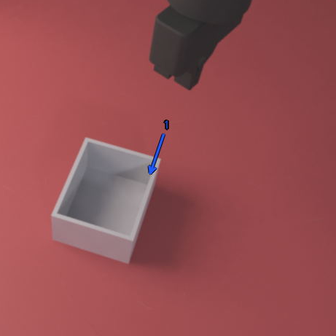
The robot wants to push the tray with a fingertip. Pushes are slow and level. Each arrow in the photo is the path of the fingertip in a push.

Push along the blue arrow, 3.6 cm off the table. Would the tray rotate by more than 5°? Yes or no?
Yes
